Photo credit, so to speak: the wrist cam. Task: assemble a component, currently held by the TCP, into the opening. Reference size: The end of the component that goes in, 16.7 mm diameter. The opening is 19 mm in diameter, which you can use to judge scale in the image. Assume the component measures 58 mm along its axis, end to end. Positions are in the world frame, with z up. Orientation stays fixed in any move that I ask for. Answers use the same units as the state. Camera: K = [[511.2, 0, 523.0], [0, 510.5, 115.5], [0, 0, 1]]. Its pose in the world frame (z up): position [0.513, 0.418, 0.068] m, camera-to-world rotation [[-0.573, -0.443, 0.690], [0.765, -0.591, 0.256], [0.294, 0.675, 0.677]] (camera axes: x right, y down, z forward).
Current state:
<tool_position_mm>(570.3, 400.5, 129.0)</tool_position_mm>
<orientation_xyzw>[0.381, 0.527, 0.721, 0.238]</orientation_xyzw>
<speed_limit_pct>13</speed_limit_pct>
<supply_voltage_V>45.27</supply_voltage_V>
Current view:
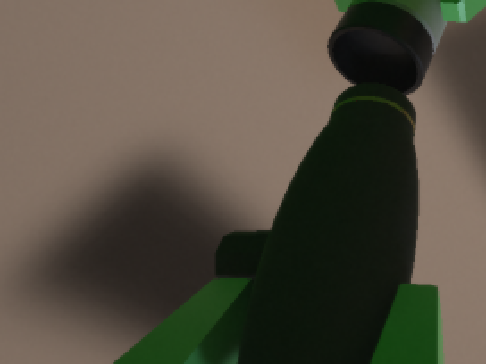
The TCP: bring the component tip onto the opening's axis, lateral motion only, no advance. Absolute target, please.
(572.1, 398.7, 125.1)
